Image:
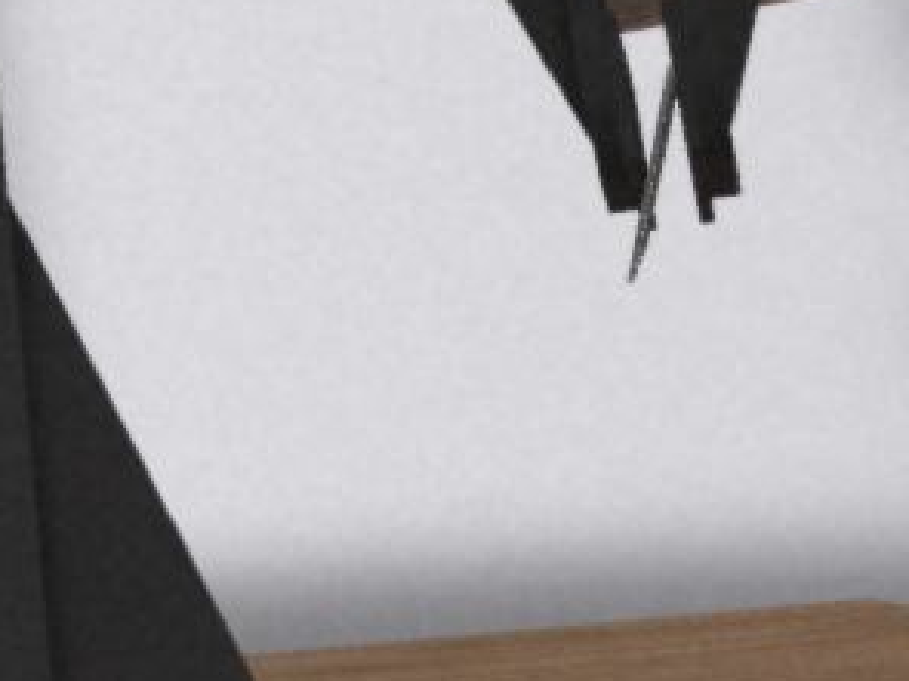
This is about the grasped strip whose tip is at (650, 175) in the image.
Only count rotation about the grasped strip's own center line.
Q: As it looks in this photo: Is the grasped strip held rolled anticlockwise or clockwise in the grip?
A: Clockwise
